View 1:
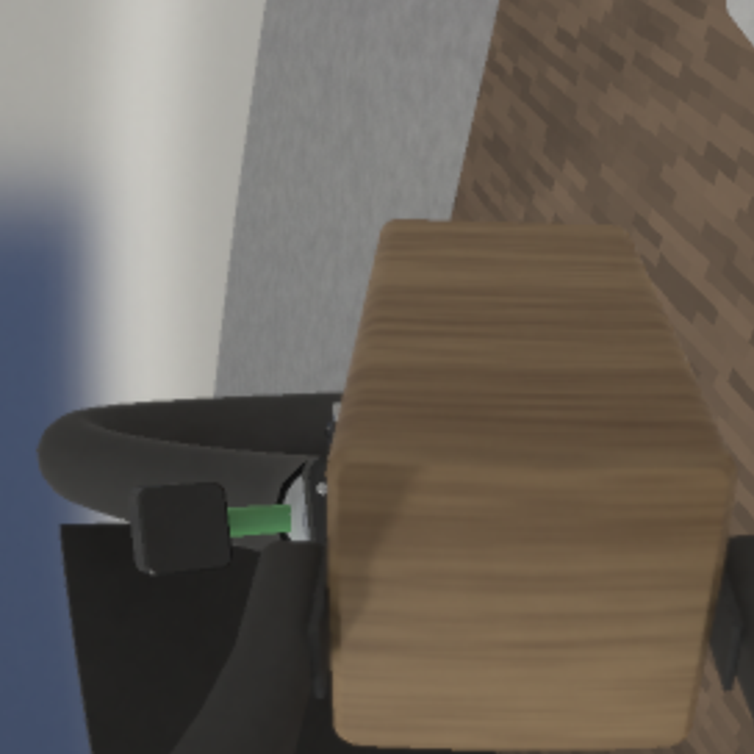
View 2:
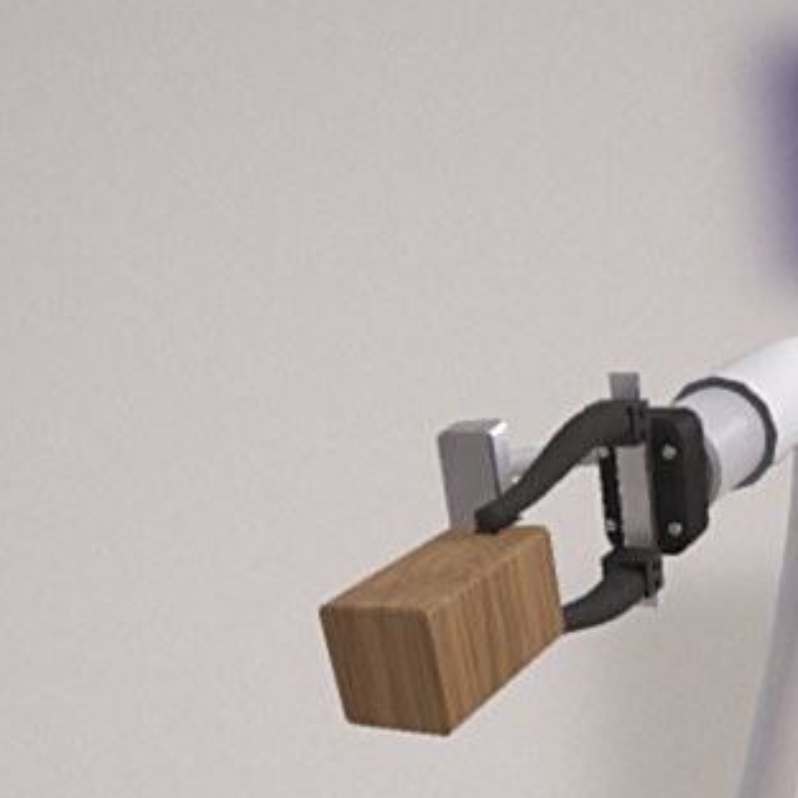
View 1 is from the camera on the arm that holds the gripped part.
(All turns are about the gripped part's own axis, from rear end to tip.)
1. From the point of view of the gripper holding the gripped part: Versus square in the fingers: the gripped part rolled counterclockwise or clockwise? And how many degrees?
Clockwise, 2 degrees
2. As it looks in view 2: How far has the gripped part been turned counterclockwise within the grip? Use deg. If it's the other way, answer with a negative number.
2
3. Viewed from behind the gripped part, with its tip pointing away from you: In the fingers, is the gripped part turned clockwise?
Yes
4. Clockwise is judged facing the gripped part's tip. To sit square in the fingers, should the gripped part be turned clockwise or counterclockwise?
Clockwise
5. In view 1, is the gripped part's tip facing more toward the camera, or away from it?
Away
